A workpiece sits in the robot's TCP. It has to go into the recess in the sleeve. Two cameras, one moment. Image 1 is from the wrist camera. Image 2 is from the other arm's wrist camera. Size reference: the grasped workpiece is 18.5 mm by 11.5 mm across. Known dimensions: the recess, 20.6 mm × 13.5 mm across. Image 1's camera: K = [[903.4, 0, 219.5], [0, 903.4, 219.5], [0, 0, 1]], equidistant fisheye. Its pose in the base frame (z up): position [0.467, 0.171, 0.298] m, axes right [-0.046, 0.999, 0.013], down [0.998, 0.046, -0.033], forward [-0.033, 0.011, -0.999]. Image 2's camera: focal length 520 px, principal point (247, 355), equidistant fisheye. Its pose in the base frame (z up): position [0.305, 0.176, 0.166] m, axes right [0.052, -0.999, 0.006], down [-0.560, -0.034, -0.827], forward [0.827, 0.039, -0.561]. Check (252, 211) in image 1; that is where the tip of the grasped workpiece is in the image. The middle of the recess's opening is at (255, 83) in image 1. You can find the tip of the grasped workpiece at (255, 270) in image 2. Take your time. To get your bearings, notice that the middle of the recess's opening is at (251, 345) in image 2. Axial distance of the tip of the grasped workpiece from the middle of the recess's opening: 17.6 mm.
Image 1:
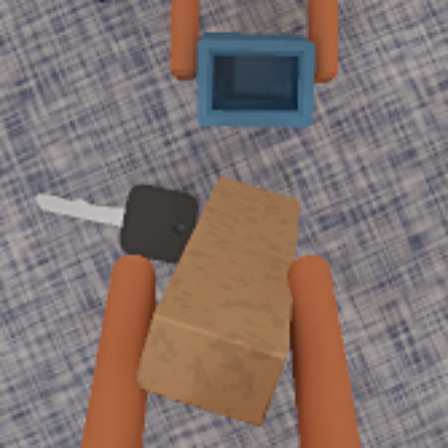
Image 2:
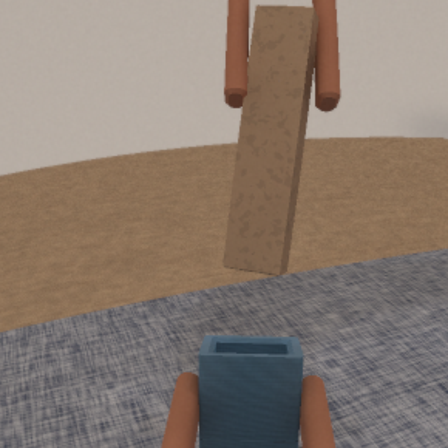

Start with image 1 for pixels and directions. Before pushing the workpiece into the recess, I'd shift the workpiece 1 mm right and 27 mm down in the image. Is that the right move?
Not yet. That move goes the wrong way. Tilt the workpiece's tail end 6 deg right, pivoting on its tip. Turn it 16 deg counterclockwise, as seen from its tail end. Shift the workpiece 1 mm right and 27 mm up in the image. Then push it straight in.
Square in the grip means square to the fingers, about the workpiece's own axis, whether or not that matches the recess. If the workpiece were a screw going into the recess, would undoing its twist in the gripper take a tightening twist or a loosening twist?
It would take a loosening twist of 16 degrees.
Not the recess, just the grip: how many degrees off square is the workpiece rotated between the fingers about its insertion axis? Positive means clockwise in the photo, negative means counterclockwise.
16°
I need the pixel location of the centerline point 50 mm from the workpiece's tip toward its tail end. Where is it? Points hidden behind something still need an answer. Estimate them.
(232, 284)
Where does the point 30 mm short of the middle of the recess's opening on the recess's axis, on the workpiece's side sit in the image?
(261, 100)
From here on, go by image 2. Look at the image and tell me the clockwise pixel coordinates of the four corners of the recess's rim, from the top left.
(216, 338), (286, 339), (289, 353), (212, 351)
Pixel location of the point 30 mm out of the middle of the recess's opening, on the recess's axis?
(253, 237)
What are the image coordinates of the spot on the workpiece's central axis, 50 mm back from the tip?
(275, 116)
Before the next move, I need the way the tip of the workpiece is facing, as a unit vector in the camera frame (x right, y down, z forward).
[-0.12, 0.95, 0.29]
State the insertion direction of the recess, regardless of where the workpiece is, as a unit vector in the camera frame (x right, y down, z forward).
[-0.02, 0.96, 0.29]
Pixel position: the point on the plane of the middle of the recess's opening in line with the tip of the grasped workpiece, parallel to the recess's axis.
(254, 323)
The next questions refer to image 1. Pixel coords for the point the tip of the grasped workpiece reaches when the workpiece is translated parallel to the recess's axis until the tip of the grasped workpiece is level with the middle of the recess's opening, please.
(250, 193)
